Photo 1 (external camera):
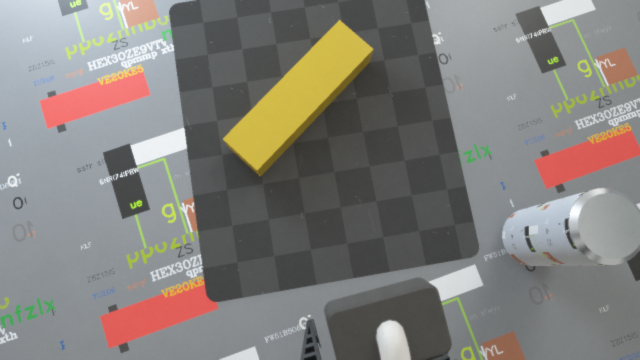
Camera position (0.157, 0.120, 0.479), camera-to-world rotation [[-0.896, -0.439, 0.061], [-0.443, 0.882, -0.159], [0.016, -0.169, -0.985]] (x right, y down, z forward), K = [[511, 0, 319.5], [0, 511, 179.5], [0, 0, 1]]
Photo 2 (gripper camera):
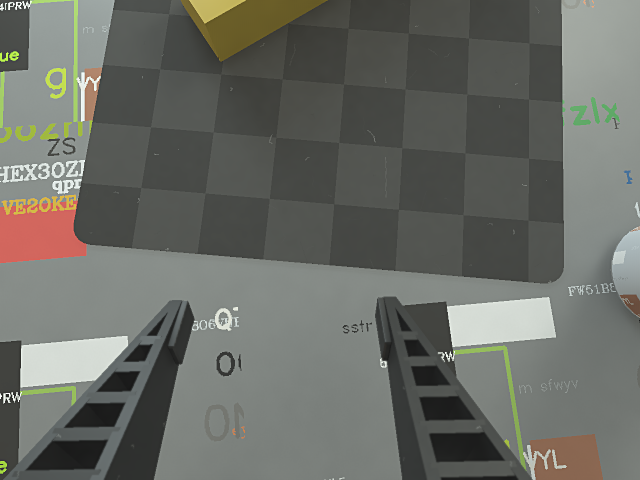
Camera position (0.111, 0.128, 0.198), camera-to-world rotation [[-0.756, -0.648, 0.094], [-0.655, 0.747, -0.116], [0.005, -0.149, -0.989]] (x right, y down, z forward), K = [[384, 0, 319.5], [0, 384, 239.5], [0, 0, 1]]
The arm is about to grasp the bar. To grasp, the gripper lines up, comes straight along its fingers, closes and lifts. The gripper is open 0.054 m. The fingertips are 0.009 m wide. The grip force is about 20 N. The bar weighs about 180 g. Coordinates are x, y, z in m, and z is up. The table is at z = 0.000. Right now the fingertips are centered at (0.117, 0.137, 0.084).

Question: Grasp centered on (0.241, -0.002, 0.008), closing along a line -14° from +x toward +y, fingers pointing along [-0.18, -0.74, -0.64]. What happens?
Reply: It's held firmly, and lifts cleanly.
